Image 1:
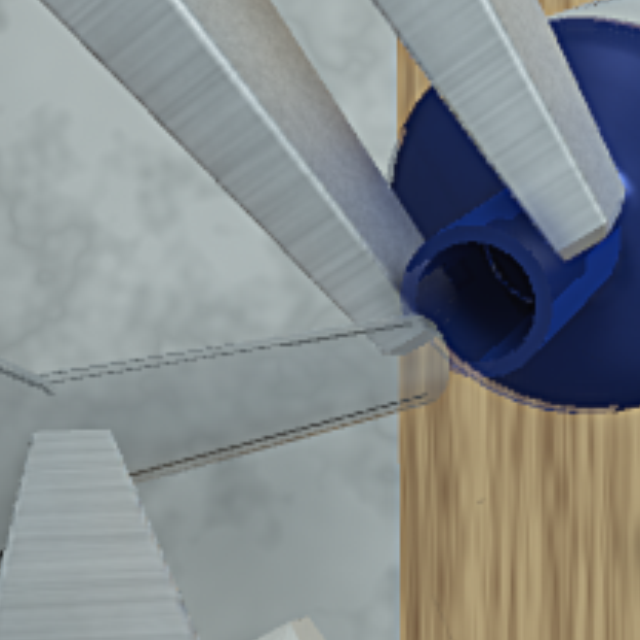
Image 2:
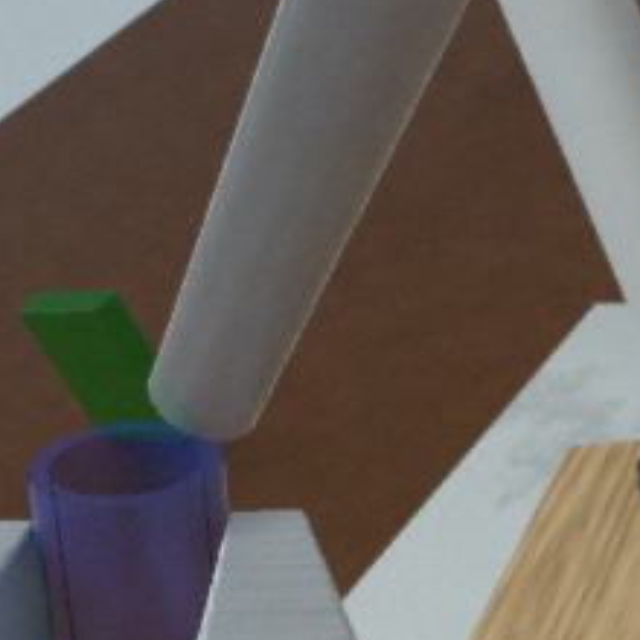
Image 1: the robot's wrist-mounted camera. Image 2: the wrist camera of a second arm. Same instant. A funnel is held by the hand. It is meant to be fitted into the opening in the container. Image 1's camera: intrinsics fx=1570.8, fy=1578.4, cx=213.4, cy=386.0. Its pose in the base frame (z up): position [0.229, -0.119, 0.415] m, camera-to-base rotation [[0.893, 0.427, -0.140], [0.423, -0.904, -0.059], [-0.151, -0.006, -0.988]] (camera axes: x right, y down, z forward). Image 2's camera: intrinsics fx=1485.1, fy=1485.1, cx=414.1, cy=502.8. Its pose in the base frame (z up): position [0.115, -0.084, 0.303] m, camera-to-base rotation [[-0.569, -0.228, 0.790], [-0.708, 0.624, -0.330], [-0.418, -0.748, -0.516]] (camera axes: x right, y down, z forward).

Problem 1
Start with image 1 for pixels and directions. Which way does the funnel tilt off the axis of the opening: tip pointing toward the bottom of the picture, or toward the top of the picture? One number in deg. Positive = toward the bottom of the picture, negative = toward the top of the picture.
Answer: 1
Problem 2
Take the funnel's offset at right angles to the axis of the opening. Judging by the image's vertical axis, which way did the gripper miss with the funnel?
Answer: Down
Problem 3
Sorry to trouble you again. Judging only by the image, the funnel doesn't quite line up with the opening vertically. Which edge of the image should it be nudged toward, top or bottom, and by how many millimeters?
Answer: Top, 5.4 mm
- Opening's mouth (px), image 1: (474, 302)
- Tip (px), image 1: (418, 359)
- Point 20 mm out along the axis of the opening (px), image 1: (410, 355)
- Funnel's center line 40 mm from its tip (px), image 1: (79, 433)
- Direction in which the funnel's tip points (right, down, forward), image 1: [0.82, -0.17, 0.55]
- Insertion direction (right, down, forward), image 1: [0.44, -0.29, 0.85]
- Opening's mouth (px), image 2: (126, 462)
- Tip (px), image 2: (203, 399)
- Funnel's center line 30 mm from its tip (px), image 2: (331, 97)
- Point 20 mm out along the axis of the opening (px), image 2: (99, 226)
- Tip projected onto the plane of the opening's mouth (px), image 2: (207, 450)
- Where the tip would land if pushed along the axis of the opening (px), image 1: (432, 347)
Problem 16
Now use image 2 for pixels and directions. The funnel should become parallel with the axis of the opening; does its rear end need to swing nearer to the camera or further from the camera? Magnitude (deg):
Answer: Further, 22 degrees
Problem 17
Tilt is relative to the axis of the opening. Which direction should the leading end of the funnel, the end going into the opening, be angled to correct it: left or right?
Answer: right
